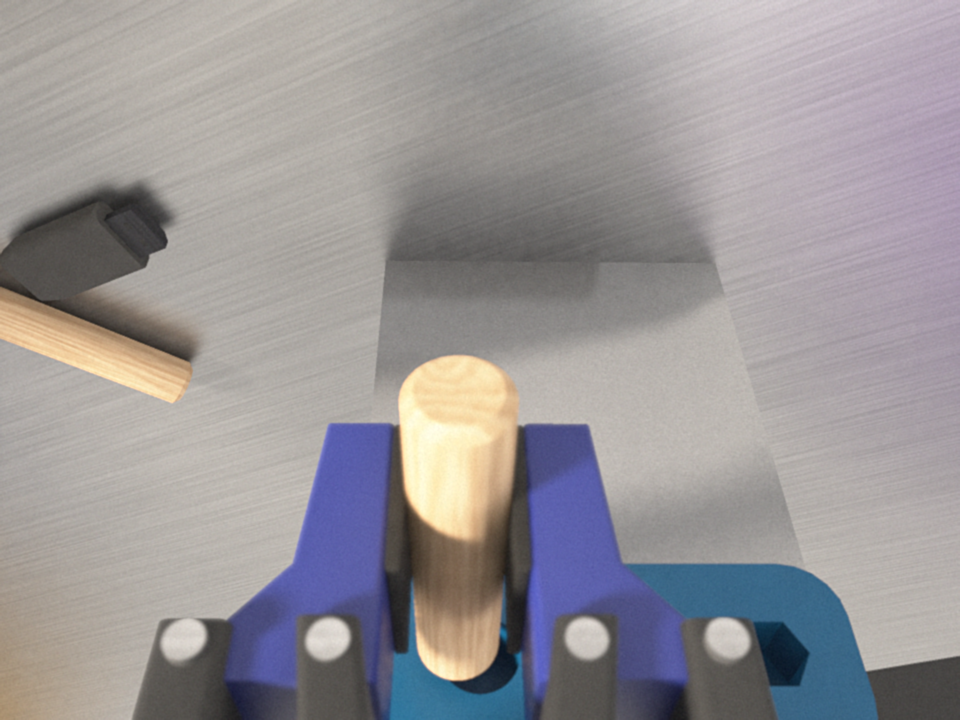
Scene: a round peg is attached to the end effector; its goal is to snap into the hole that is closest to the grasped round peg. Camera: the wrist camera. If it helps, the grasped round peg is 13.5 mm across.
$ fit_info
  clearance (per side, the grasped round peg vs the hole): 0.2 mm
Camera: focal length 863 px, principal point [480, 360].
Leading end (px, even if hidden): [457, 644]
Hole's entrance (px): [479, 653]
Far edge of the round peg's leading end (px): [458, 615]
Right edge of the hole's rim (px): [520, 654]
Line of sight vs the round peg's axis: 24°
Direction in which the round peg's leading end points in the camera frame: [-0.02, 0.67, 0.74]
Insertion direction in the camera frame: [-0.02, 0.67, 0.74]
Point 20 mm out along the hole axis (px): [482, 599]
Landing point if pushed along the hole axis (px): [457, 652]
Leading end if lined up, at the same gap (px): [480, 644]
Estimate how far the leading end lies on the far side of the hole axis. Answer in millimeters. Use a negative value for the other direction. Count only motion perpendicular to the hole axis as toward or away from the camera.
0.1
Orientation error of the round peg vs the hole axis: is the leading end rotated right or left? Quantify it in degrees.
0°
